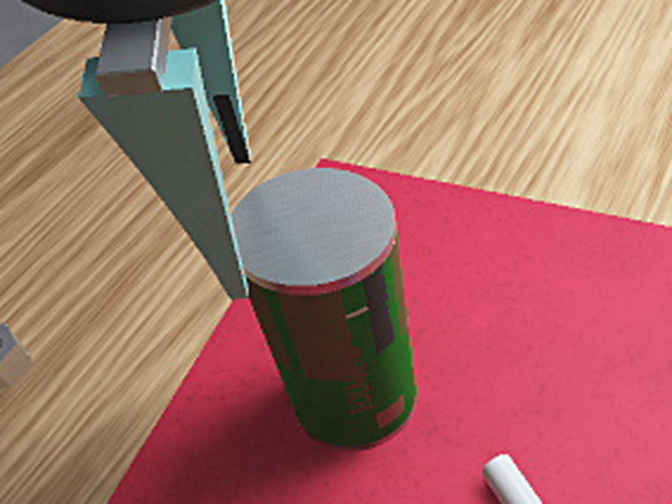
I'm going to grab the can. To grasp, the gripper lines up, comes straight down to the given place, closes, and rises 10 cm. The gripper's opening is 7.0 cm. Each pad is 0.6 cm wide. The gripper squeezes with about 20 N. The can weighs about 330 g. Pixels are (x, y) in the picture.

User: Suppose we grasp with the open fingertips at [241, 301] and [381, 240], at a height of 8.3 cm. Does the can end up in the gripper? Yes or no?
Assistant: Yes
